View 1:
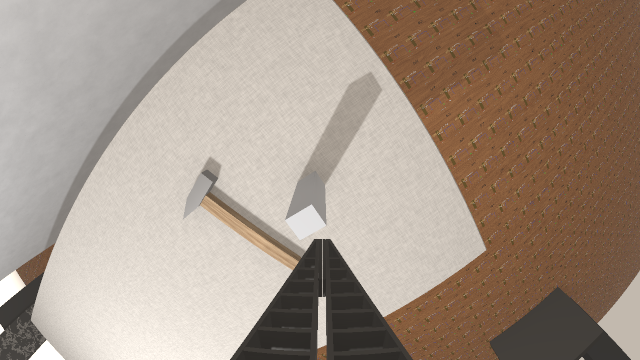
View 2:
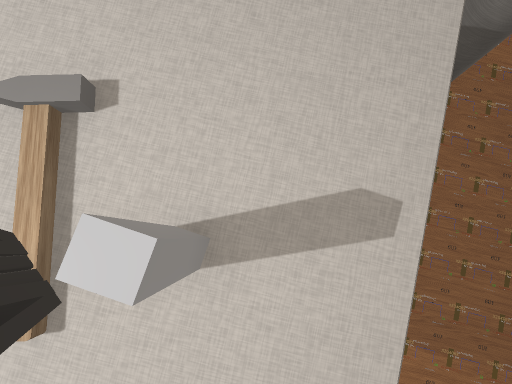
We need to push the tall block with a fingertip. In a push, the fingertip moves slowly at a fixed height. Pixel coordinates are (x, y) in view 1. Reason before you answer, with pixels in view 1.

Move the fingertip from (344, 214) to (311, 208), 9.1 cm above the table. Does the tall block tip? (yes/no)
Center of mass: (309, 199)
The push is 9.1 cm up, and the edge of the base is 1.9 cm past the center of mass.
Tipping takes table friction over about 0.2, and most tables have more.
Answer: yes
